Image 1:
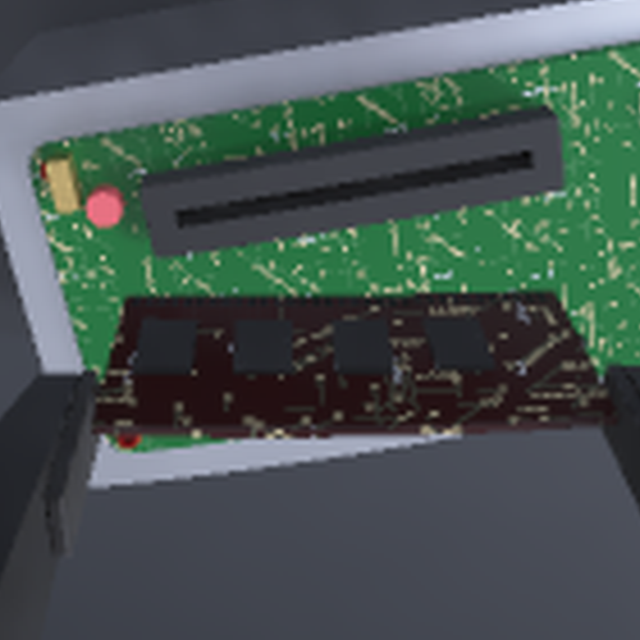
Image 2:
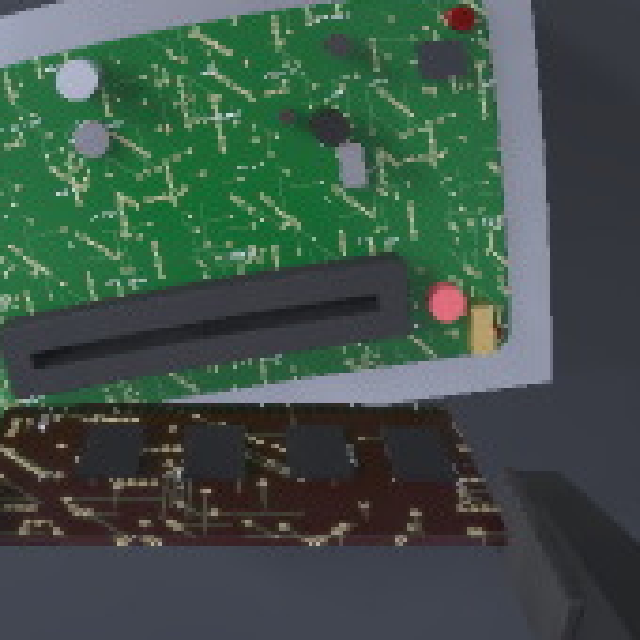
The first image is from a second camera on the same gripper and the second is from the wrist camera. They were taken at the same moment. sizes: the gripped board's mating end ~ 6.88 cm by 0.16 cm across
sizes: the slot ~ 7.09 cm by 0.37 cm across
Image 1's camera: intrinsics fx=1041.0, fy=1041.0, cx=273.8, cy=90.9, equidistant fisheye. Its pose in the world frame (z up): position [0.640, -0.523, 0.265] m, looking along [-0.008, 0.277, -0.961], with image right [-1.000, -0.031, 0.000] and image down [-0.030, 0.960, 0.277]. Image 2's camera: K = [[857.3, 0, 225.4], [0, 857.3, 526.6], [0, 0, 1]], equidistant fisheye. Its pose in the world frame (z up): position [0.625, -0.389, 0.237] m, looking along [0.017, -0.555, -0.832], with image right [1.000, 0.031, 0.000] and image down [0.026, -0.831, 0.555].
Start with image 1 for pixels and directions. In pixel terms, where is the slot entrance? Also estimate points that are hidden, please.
(355, 190)

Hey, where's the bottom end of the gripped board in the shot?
(343, 298)

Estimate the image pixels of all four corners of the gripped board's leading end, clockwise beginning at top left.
(134, 293), (546, 289), (545, 298), (135, 302)

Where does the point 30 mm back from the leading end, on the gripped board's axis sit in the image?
(356, 403)

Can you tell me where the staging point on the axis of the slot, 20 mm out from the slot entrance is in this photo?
(363, 231)

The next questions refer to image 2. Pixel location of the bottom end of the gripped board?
(226, 406)

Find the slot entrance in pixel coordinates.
(201, 330)

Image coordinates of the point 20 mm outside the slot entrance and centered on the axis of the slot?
(199, 369)

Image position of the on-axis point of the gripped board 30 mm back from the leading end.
(225, 509)

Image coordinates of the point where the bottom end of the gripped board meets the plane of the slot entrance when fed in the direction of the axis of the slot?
(226, 318)

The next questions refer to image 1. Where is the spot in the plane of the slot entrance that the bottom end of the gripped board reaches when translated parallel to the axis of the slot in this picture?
(330, 202)

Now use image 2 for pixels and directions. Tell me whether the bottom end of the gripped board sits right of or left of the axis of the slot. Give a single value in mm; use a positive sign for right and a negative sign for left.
5

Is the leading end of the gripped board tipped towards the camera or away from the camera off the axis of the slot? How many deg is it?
Away, 1°

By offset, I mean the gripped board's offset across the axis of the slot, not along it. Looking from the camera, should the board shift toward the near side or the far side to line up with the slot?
Far side

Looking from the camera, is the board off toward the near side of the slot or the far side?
Near side

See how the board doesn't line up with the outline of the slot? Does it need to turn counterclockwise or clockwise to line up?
counterclockwise

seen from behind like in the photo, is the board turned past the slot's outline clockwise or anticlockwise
clockwise
